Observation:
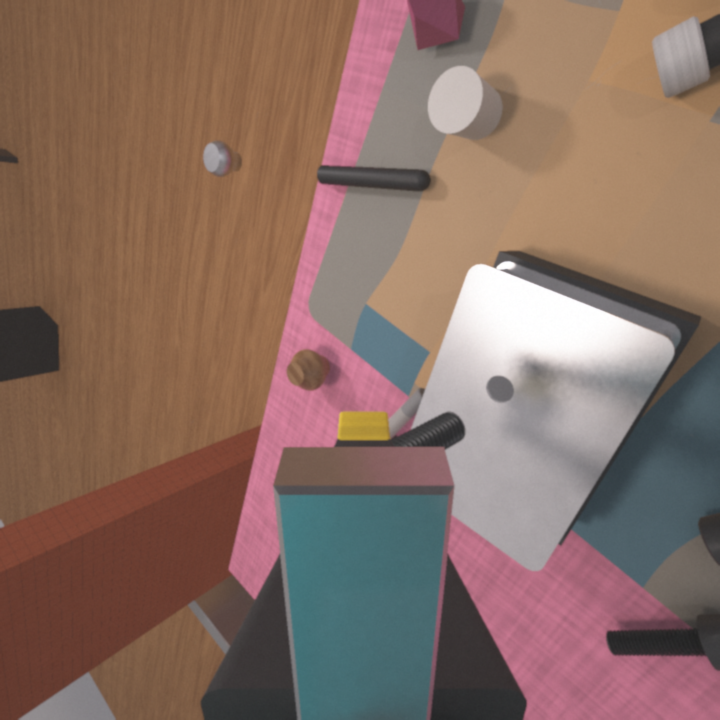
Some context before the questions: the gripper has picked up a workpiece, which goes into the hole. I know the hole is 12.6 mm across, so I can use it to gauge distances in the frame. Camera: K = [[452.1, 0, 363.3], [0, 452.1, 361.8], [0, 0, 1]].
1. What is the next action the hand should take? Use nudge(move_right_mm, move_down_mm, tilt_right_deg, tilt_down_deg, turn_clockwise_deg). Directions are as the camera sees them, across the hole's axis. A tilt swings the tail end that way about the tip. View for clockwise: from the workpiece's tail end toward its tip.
nudge(-0.5, -2.1, 13, -6, 0)
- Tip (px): [453, 426]
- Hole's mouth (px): [499, 389]
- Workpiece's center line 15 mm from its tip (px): [425, 441]
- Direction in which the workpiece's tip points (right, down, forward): [0.76, -0.27, 0.59]
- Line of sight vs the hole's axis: 26°
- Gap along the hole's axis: 45.5 mm
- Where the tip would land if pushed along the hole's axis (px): [500, 394]
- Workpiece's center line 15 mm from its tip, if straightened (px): [433, 440]
